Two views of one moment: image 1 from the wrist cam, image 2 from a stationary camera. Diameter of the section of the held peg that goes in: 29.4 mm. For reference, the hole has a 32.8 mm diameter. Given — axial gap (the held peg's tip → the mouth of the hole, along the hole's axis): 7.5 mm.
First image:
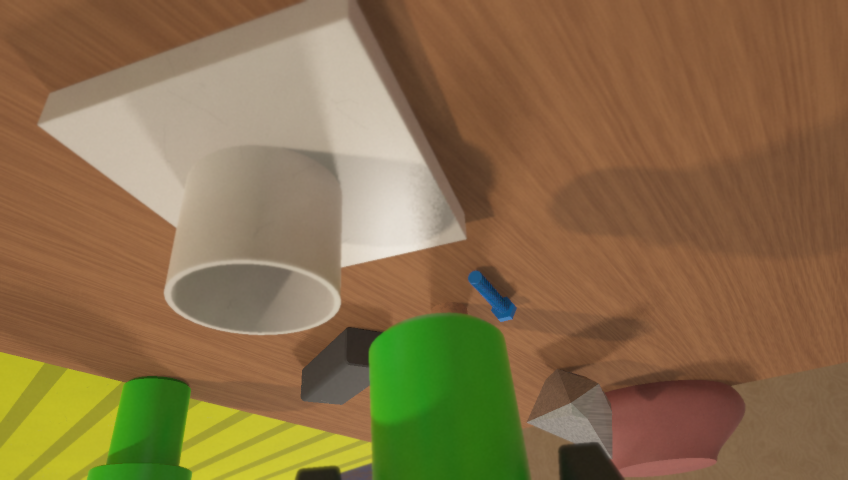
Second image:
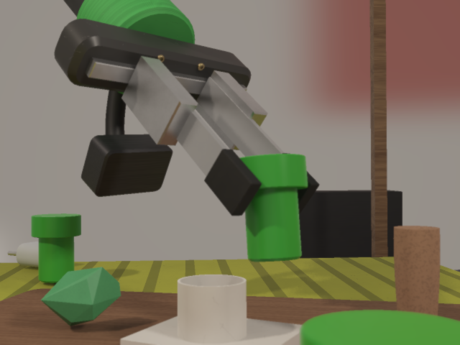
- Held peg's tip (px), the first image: (436, 343)
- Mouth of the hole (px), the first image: (255, 302)
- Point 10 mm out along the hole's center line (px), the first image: (250, 347)
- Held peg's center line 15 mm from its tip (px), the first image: (443, 410)
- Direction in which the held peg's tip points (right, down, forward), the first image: [-0.08, -0.79, 0.61]
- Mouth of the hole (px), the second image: (211, 280)
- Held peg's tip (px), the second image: (274, 259)
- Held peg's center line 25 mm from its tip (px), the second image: (271, 213)
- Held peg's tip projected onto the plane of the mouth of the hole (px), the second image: (274, 273)
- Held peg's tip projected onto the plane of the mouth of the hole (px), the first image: (434, 311)

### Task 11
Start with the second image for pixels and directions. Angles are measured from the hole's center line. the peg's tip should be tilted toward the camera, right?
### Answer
no

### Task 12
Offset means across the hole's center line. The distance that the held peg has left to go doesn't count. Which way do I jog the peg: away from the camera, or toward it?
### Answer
toward

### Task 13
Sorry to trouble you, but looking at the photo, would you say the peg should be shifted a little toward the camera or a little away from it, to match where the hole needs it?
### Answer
toward

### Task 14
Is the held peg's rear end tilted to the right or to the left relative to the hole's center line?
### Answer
Left
